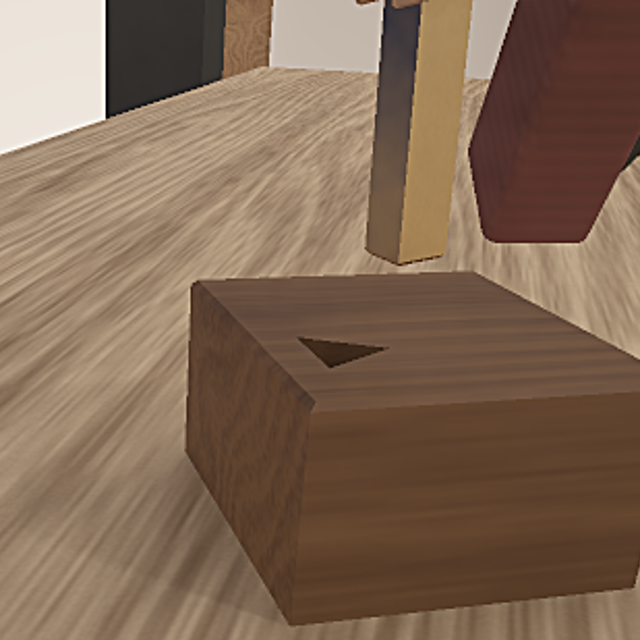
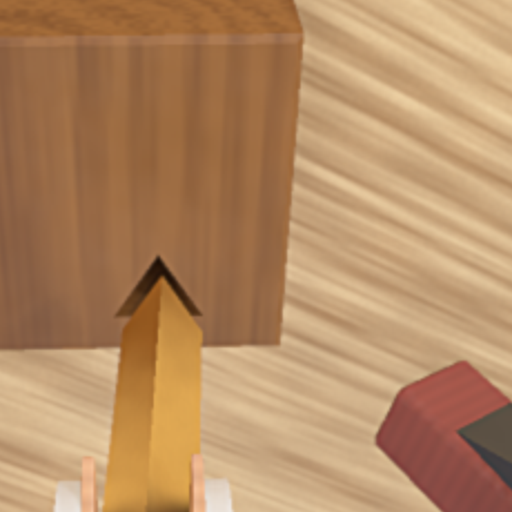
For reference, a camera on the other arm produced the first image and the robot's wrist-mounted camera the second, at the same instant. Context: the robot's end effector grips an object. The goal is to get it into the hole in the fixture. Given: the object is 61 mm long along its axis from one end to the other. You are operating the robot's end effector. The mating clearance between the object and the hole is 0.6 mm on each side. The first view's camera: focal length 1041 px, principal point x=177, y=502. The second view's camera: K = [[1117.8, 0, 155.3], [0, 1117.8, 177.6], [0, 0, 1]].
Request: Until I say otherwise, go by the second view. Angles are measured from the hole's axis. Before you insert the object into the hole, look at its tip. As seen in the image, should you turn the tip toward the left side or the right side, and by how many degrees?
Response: The left side, 3.9 degrees
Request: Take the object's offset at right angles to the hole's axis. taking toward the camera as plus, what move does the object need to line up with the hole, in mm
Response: -6.6 mm
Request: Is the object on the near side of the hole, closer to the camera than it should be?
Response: Yes
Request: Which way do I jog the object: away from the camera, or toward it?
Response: away
